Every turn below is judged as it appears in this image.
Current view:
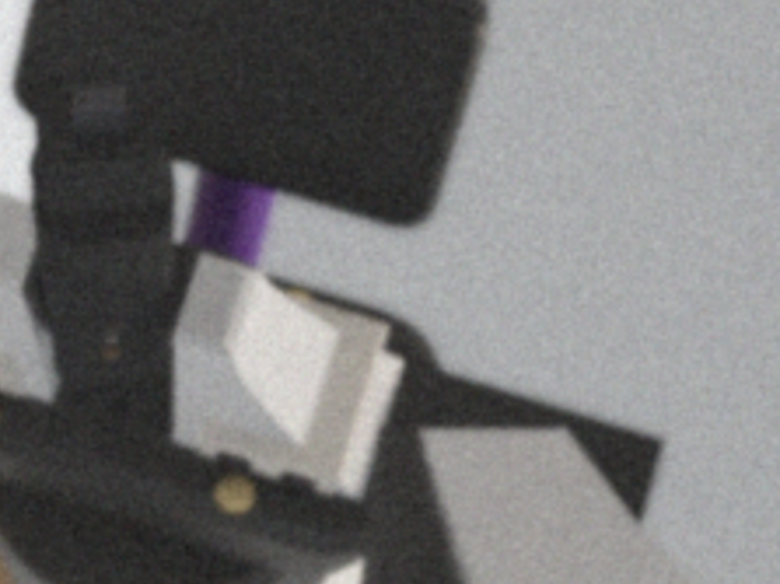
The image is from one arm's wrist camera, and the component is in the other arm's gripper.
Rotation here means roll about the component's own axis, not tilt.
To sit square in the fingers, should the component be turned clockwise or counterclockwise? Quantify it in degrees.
clockwise, 24°
